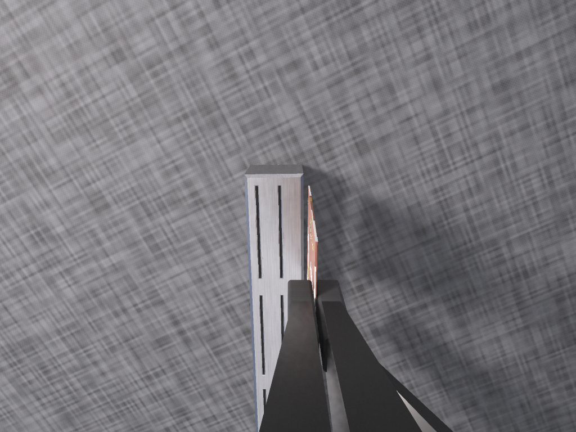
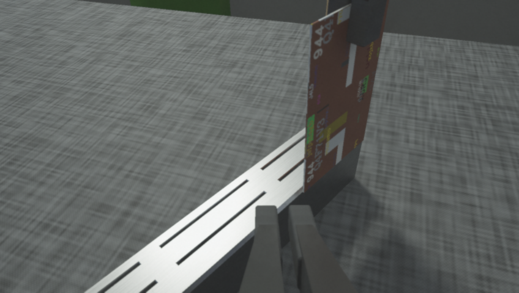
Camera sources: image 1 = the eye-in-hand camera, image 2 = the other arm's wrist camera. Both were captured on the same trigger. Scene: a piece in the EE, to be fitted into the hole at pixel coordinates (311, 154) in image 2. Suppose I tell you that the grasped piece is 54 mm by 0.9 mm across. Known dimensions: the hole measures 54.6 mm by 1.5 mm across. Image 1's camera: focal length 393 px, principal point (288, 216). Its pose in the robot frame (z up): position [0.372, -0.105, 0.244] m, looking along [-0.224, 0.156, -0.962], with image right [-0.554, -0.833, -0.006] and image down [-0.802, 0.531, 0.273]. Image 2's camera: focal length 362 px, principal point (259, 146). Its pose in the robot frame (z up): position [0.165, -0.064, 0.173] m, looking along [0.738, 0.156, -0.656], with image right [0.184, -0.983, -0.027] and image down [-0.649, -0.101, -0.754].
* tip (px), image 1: (308, 233)
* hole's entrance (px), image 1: (280, 233)
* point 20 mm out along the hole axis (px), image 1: (279, 246)
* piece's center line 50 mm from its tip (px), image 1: (311, 271)
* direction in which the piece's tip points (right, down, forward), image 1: [0.02, -0.29, 0.96]
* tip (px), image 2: (335, 164)
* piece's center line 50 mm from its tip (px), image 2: (345, 83)
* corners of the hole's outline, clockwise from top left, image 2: (279, 178), (337, 131), (339, 132), (281, 180)
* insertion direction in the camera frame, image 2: [0.03, 0.75, 0.66]
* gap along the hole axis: 1 mm
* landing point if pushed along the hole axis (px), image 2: (334, 166)
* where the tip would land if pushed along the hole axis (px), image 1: (308, 232)
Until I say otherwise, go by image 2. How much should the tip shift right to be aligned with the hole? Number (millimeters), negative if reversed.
-14
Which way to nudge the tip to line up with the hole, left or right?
left
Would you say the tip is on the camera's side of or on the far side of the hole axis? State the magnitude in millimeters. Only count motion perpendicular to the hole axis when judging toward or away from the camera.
camera's side, 8 mm
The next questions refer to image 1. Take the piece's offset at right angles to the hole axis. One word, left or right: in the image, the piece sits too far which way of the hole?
right
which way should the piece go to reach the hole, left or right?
left
